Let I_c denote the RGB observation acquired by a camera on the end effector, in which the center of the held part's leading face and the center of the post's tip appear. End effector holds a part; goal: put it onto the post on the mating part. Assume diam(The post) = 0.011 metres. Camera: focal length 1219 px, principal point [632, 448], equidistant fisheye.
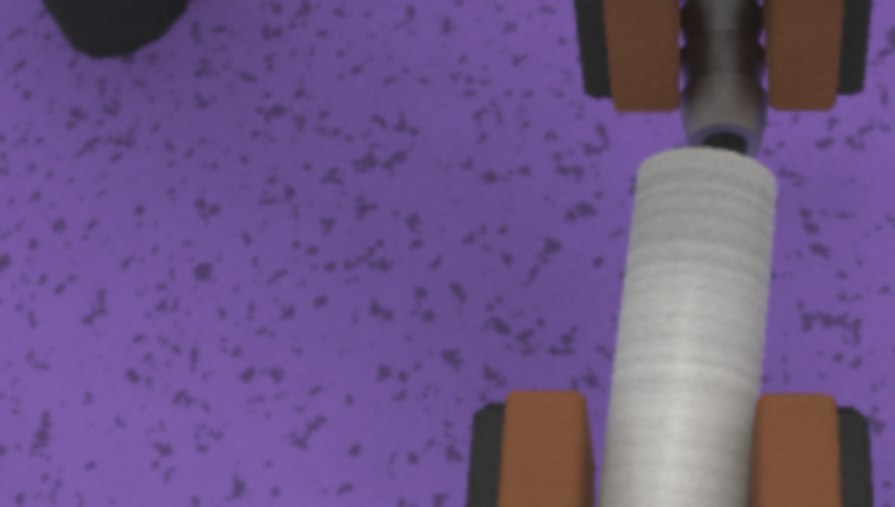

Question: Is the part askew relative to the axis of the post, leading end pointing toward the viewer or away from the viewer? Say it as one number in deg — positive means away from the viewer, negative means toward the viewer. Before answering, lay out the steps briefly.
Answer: If it were straight, the part would be seen about 54° from end-on
It's seen about 64° from end-on
Its tail end leans 64 - 54 = 10° away from the viewer, so its leading end points toward the viewer
Final answer: -10

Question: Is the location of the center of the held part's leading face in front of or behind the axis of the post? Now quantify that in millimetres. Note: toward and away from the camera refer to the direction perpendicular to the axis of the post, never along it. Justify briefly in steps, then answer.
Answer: Leading end at [707, 178], post at [724, 146]
Gap along the axis ≈ 6.0 mm
Pushed straight on, it lands at [706, 137]
Its miss has a component of 9.3 px toward the viewer
Scale that way ≈ 5.25 px/mm
Offset = 9.3 / 5.25 = 1.8 mm
Final answer: 1.8 mm in front

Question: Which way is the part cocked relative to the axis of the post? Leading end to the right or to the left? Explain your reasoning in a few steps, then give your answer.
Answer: Leading end at [707, 178]
30 mm back along its center line: [680, 436]
If it were straight, that would be at [708, 421]
The difference has a component of 29.1 px to the left
At about 9.76 px/mm, that's 29.1 / 9.76 = 3.0 mm
Its tail end leans asin(3.0 / 30) = 6° that way, so its leading end points to the right
Final answer: right
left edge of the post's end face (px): [687, 146]
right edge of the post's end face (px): [761, 145]
